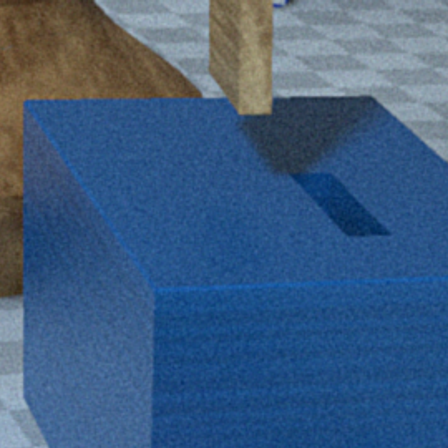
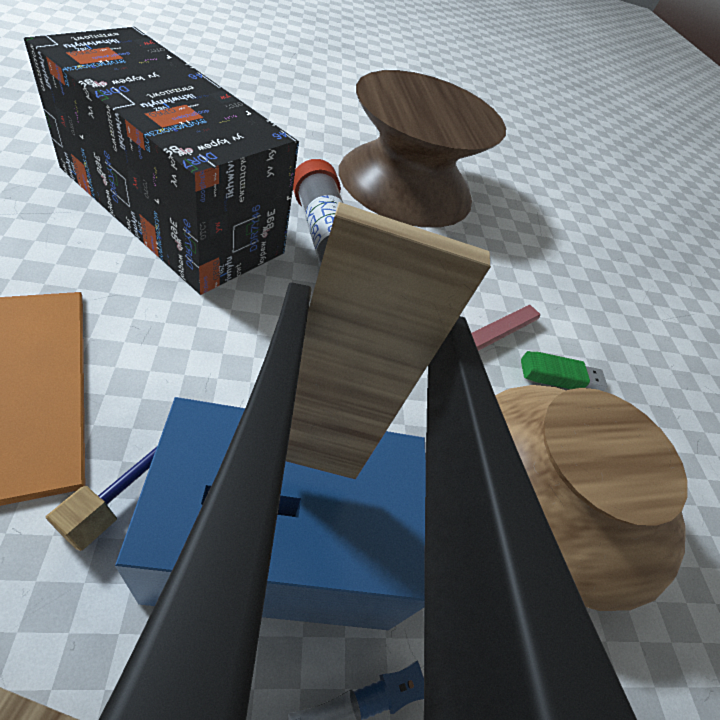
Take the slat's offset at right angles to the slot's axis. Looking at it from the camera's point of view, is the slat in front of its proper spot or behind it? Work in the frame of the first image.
behind
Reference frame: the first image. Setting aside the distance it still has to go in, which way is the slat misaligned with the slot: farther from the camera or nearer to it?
Farther
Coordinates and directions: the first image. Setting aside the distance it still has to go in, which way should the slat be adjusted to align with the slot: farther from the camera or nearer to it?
Nearer
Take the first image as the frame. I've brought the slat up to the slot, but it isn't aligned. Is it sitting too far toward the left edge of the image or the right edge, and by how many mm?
The left edge, 13 mm
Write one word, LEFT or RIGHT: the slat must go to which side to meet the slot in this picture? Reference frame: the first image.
RIGHT
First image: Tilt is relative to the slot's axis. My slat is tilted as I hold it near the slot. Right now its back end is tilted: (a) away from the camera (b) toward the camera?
a
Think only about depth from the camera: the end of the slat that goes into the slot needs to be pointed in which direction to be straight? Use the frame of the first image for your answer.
Away from the camera
